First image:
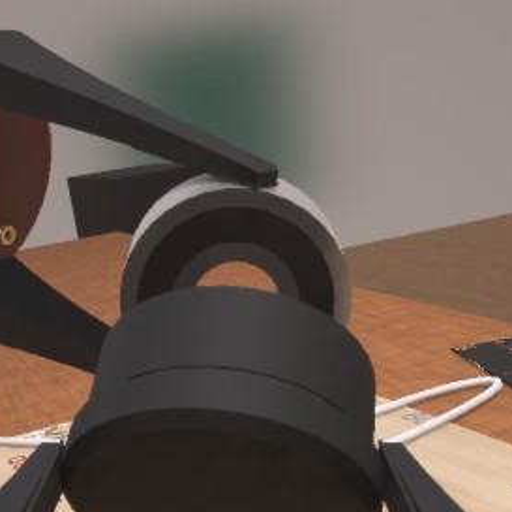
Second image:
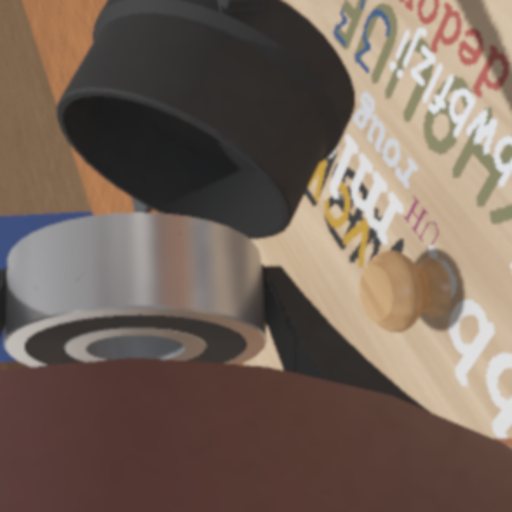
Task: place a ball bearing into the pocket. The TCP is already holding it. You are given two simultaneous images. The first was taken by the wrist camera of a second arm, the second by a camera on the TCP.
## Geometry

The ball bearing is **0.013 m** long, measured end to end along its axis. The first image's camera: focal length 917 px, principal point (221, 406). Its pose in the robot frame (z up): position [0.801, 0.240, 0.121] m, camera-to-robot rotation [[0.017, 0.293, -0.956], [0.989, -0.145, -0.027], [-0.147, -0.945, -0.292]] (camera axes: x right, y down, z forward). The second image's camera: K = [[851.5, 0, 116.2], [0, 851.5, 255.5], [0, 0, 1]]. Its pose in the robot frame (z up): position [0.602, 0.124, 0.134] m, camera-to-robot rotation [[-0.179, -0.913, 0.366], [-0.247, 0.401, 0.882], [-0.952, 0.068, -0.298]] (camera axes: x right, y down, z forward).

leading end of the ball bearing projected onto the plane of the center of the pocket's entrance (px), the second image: (183, 172)
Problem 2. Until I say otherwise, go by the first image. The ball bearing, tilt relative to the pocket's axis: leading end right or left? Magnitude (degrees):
right, 4°
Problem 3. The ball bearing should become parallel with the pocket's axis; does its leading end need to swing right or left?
left
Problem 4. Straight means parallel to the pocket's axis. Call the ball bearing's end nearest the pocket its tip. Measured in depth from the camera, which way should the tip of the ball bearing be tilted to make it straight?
Away from the camera
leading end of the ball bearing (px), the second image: (134, 265)
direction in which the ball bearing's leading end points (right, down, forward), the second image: [0.00, -0.93, 0.38]
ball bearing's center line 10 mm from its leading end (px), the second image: (134, 327)
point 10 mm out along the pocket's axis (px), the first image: (244, 331)
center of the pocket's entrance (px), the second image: (169, 171)
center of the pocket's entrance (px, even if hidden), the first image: (237, 380)
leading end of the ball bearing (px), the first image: (235, 304)
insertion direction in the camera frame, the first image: [-0.13, 0.80, -0.58]
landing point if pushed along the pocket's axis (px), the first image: (222, 387)
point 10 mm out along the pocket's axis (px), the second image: (142, 222)
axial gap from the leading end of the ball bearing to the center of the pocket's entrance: 17.6 mm
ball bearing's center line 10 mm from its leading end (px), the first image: (234, 284)
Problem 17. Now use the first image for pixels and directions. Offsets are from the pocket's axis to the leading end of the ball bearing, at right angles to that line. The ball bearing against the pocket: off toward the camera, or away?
away
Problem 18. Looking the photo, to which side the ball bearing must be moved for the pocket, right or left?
Right
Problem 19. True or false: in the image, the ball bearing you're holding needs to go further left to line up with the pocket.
False
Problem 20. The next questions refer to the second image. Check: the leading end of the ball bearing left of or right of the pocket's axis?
right
